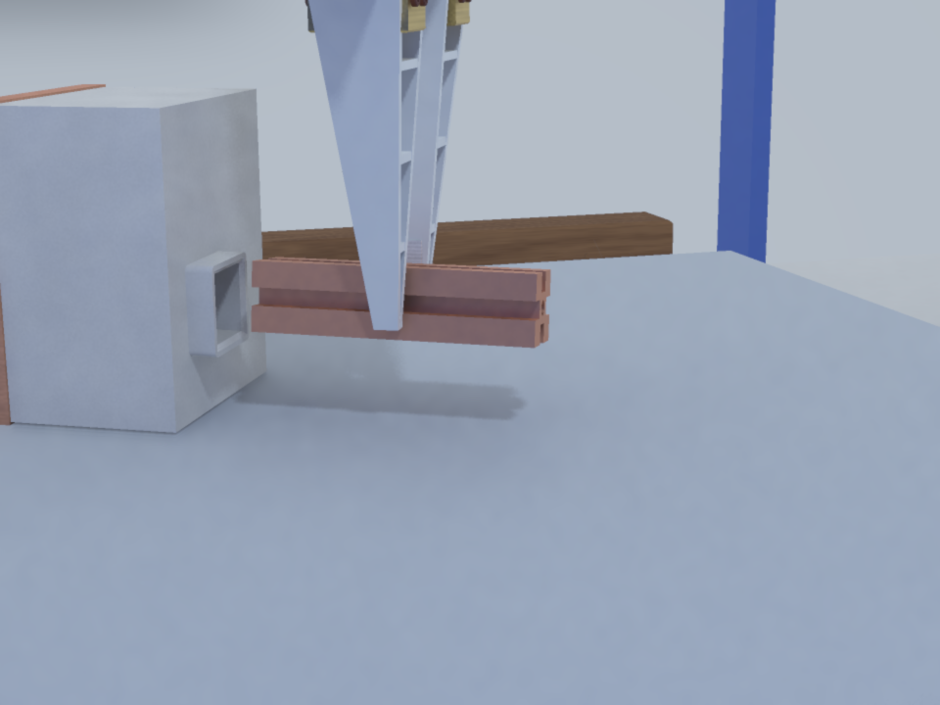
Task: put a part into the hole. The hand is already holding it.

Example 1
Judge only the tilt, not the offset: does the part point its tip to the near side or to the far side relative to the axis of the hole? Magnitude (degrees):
0°
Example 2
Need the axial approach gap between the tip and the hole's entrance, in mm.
9
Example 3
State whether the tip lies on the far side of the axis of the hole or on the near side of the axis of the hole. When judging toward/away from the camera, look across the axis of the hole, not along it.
Far side
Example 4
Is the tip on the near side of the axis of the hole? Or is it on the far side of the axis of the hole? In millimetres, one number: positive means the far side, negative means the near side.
+1
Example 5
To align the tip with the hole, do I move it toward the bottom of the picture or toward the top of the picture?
Down
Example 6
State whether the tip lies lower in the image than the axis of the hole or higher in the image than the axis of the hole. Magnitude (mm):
3 mm higher
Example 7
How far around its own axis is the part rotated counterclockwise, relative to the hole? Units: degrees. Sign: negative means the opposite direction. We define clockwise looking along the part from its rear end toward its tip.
-7
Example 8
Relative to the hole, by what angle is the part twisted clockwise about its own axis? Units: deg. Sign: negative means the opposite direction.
+7
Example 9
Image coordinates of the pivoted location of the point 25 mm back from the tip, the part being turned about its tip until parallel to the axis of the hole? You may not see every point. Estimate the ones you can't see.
[347, 297]
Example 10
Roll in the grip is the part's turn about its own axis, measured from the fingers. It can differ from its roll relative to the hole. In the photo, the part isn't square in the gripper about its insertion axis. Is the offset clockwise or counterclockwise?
Clockwise
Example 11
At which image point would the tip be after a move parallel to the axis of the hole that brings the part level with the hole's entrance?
[233, 292]
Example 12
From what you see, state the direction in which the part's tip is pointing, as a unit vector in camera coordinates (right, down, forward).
[-0.97, -0.06, 0.23]
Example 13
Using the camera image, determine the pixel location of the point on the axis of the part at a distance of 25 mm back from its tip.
[347, 297]
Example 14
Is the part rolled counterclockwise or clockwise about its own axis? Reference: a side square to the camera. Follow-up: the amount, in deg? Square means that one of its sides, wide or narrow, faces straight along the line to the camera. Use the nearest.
5° counterclockwise
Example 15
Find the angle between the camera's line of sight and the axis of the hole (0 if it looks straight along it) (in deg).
68
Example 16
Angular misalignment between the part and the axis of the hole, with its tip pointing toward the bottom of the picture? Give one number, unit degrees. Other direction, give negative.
0
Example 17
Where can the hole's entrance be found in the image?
[231, 303]
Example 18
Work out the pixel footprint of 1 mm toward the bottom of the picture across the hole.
3.5
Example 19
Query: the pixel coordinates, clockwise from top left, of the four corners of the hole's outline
[216, 275], [242, 262], [245, 330], [219, 346]
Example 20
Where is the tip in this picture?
[264, 293]
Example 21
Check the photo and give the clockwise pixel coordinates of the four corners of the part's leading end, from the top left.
[252, 260], [277, 256], [276, 325], [251, 331]
